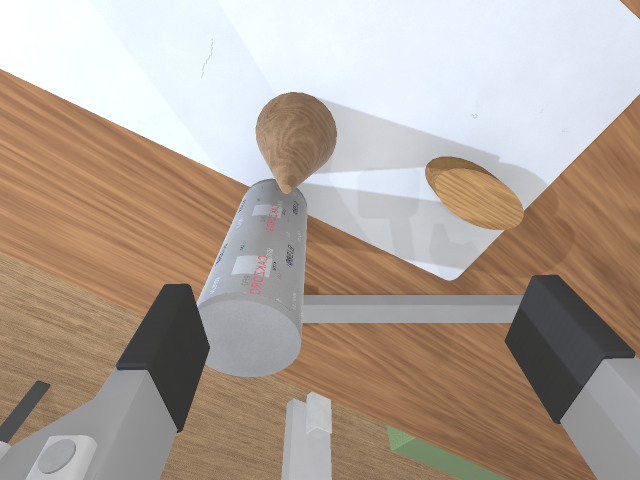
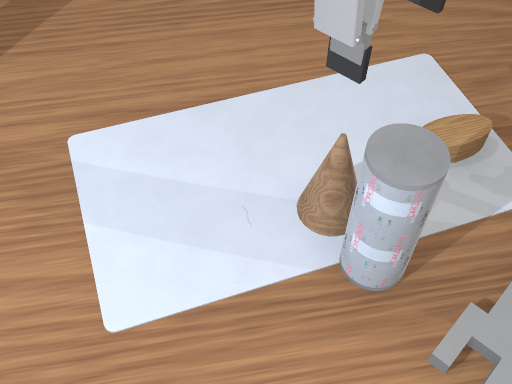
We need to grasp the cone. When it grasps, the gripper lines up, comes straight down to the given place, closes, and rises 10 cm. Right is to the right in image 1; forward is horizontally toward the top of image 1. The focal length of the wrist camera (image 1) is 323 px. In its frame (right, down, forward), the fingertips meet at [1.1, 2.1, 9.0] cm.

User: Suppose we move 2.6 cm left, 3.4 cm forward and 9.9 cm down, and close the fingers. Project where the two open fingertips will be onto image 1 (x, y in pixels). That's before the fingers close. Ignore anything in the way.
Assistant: [195, 115] and [377, 110]

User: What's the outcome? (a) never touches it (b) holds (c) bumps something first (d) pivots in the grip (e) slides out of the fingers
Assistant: a

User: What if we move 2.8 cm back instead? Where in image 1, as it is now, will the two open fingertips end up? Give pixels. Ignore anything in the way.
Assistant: [218, 377] and [488, 371]

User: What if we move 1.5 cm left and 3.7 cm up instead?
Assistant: [59, 471] and [542, 460]

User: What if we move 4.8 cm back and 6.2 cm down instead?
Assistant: [255, 295] and [423, 291]
